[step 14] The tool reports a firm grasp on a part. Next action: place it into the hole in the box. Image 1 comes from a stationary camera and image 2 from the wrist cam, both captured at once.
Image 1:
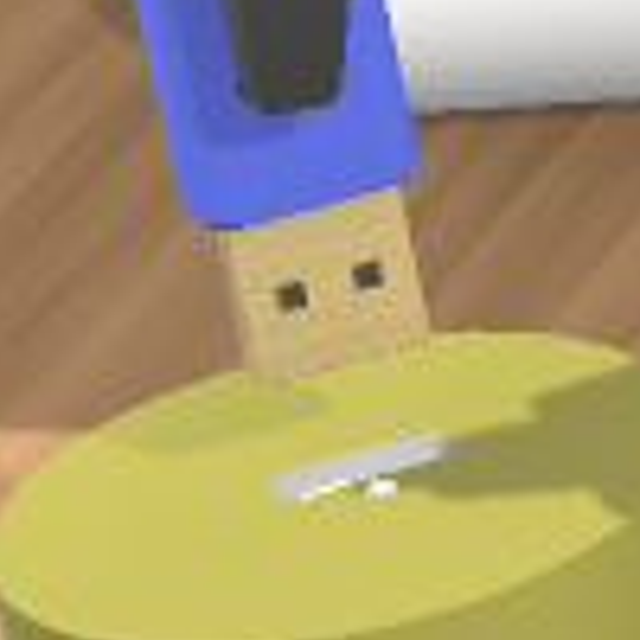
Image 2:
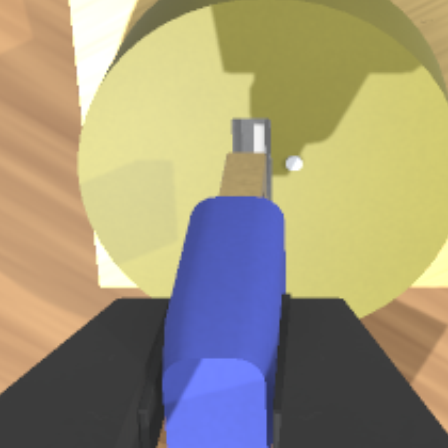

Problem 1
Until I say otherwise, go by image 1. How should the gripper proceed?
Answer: It's lined up and straight, so slide it straight in.
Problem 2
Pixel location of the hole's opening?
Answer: (364, 463)
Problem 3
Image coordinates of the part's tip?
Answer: (339, 353)
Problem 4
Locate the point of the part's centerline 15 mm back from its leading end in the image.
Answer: (292, 143)
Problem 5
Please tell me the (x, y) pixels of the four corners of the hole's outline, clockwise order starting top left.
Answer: (269, 476), (442, 426), (460, 451), (285, 501)
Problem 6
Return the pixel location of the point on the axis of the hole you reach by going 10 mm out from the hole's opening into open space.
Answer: (333, 326)
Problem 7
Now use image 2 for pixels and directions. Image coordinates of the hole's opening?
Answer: (252, 162)
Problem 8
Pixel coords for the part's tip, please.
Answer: (248, 197)
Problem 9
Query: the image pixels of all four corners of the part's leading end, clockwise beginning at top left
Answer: (226, 151), (266, 151), (268, 240), (230, 240)
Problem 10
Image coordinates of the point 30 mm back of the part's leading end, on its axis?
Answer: (222, 379)
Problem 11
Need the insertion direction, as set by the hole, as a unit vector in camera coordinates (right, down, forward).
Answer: [0.00, -0.37, 0.93]
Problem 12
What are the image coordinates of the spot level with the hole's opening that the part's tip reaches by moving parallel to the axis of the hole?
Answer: (252, 162)
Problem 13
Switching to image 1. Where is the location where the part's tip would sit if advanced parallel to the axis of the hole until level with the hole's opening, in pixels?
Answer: (364, 464)
